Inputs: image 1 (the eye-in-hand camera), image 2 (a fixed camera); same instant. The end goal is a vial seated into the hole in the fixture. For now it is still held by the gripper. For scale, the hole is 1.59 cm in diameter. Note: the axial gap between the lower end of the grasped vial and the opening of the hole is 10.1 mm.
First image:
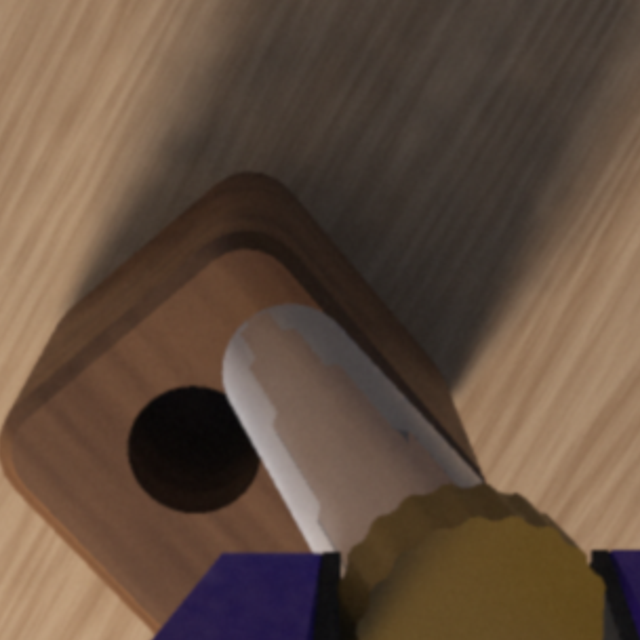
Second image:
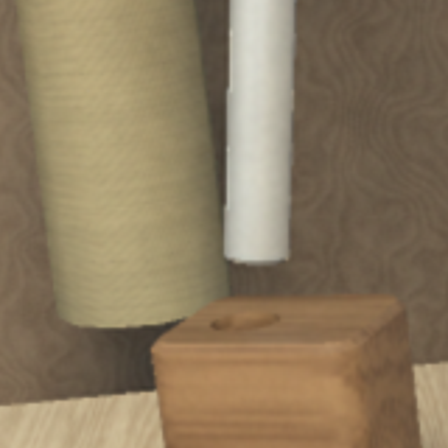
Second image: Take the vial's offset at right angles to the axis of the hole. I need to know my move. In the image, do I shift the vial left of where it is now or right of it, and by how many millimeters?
Left of it, 4.3 mm
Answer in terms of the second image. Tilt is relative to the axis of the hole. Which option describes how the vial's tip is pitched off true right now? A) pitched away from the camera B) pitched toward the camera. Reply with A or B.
B
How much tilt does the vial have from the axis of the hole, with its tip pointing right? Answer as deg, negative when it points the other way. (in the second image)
-8
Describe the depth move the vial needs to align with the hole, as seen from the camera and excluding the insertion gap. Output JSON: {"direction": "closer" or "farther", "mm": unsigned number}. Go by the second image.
{"direction": "closer", "mm": 16.0}
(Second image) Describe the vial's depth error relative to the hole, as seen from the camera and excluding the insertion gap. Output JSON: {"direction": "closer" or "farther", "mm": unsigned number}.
{"direction": "farther", "mm": 16.0}
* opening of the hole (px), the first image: (194, 450)
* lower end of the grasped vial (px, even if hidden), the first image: (287, 368)
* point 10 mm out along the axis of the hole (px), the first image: (191, 474)
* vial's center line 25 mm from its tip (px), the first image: (330, 427)
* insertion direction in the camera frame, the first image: [-0.09, -0.33, 0.94]
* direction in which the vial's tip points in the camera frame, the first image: [-0.25, -0.33, 0.91]
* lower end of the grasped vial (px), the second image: (257, 259)
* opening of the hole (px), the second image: (245, 321)
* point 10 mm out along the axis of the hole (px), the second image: (240, 278)
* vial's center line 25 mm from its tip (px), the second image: (259, 151)
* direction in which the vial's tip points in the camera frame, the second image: [-0.02, 1.00, 0.08]
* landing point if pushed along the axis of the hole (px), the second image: (262, 302)
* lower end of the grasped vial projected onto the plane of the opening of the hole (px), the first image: (286, 348)
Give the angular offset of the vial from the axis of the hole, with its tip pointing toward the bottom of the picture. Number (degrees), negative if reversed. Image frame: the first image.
-1
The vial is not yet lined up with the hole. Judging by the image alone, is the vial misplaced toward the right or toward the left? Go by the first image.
Toward the right
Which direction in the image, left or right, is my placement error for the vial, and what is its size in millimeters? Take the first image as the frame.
Right, 11.2 mm
